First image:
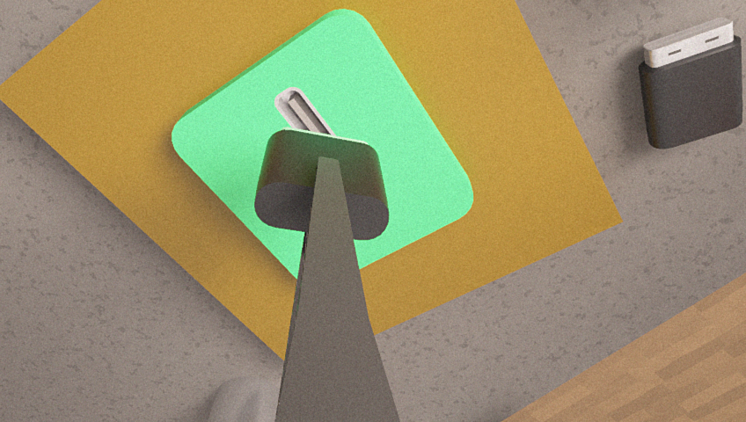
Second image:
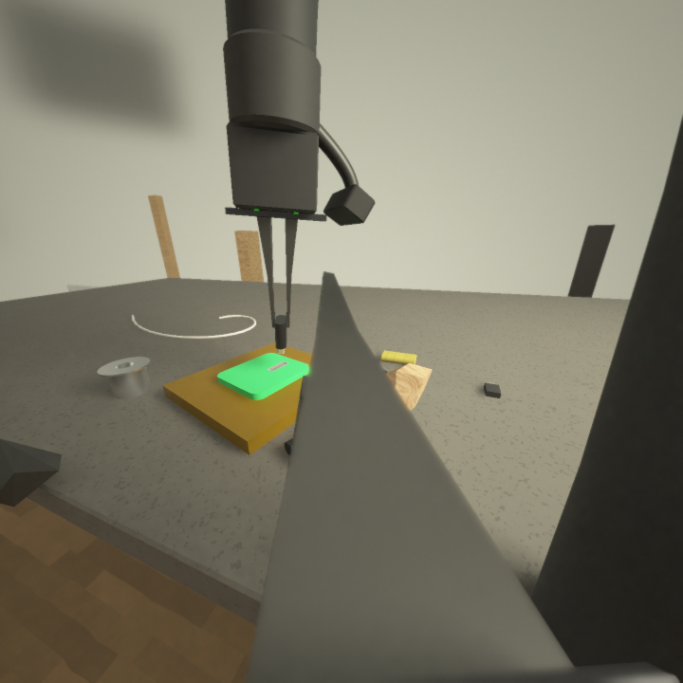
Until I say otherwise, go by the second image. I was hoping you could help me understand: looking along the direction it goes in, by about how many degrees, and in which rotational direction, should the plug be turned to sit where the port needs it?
44° clockwise
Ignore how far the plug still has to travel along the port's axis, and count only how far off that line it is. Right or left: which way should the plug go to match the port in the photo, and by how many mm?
Left, 5.9 mm
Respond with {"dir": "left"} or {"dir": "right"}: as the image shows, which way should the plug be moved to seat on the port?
{"dir": "left"}
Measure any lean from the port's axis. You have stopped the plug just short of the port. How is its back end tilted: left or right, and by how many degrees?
Right, 4°
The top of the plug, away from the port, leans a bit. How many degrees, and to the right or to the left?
4° to the right
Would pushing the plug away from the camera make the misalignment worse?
No
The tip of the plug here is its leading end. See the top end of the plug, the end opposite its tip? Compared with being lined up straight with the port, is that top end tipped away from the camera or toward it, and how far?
Toward the camera, 4 degrees.
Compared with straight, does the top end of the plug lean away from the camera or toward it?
toward
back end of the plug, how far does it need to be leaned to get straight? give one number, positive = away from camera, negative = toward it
+4°
